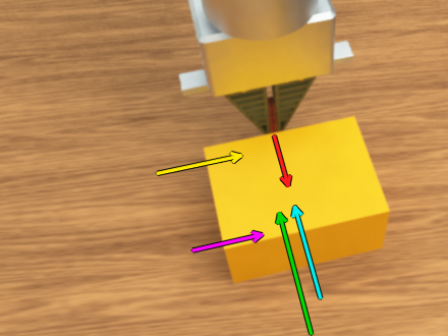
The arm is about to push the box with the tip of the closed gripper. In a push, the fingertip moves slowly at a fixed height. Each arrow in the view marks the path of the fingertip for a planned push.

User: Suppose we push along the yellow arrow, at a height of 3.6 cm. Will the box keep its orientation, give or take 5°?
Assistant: No.
